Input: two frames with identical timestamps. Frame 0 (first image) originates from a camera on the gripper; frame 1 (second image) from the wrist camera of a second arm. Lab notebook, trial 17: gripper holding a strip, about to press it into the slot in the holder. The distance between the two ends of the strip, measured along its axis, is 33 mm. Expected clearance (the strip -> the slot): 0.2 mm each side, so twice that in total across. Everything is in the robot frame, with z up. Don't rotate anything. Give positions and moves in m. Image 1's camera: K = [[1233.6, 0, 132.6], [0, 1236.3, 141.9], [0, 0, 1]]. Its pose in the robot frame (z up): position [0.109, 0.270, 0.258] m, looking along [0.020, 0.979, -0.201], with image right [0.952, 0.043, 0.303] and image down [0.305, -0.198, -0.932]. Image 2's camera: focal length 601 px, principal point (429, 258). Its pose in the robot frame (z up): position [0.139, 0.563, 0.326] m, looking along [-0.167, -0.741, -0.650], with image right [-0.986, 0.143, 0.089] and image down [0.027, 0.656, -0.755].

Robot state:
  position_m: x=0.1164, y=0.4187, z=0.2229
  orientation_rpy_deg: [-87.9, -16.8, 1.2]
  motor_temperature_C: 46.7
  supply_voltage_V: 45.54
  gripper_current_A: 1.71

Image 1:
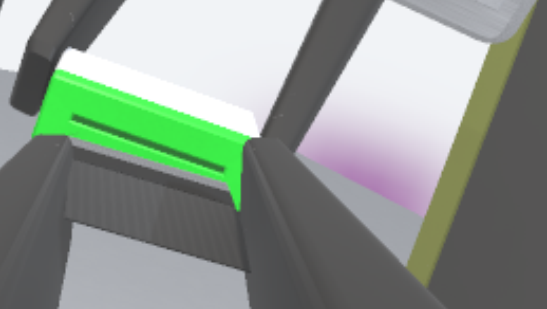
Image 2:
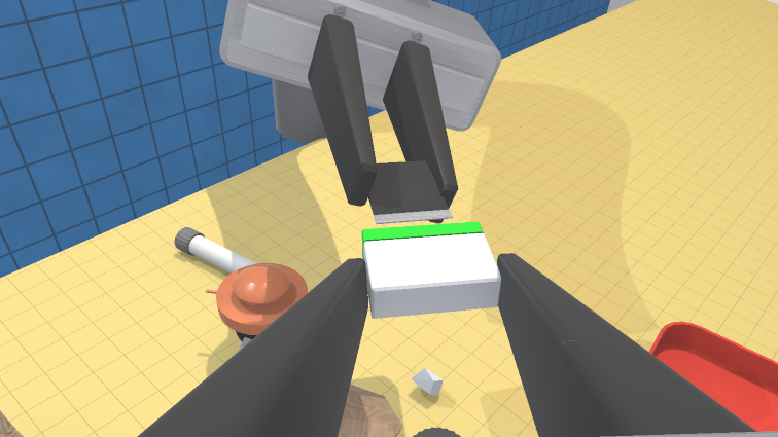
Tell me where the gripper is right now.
x=0.1164, y=0.4187, z=0.2229

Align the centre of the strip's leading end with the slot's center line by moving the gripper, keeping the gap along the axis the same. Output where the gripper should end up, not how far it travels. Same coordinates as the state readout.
x=0.1163, y=0.4187, z=0.2229
